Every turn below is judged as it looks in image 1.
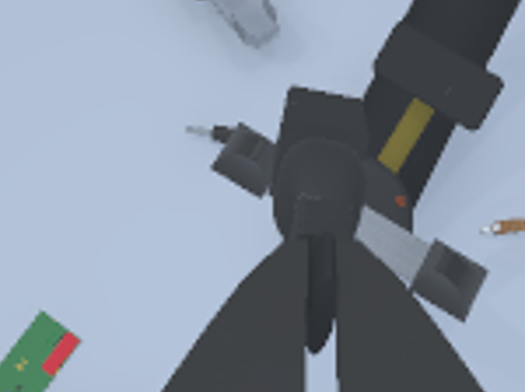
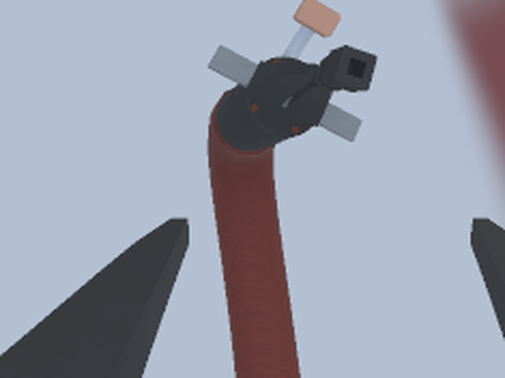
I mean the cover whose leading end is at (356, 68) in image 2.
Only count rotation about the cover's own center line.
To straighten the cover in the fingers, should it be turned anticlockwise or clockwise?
anticlockwise

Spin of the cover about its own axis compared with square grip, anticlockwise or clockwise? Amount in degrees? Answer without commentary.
11 degrees clockwise
